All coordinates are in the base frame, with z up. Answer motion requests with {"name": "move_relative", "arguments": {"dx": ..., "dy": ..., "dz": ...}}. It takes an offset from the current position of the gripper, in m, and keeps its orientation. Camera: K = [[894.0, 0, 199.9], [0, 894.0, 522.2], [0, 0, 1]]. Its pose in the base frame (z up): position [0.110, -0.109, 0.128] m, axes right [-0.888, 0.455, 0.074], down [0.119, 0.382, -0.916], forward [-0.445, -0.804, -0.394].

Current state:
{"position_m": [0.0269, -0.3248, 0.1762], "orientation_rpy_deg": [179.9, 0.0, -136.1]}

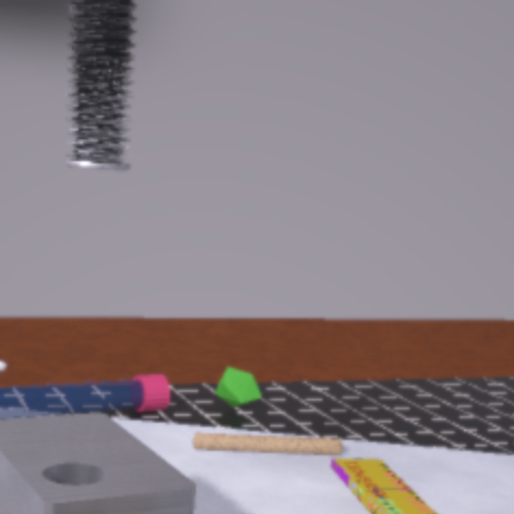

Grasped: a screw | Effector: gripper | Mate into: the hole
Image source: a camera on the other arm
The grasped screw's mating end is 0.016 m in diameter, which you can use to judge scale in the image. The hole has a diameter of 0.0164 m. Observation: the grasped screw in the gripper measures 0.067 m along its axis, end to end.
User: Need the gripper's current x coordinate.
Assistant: 0.0269 m
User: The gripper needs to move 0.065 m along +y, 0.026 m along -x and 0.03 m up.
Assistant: {"name": "move_relative", "arguments": {"dx": -0.0260, "dy": 0.0650, "dz": 0.0300}}
